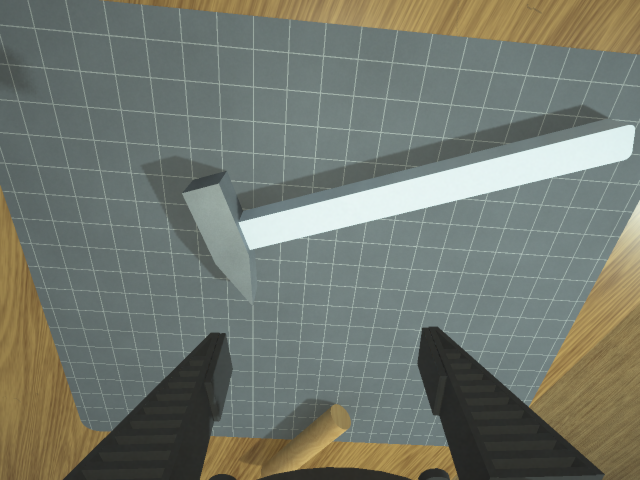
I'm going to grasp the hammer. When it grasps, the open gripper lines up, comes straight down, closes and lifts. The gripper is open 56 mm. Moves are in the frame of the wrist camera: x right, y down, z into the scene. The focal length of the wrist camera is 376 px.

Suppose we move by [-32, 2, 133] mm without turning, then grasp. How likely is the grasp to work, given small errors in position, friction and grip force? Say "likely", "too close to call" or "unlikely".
too close to call

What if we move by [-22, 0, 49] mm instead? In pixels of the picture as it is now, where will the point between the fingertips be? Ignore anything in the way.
[272, 315]

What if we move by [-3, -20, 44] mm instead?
[316, 268]

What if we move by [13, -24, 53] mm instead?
[352, 259]

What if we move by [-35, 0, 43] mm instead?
[238, 317]
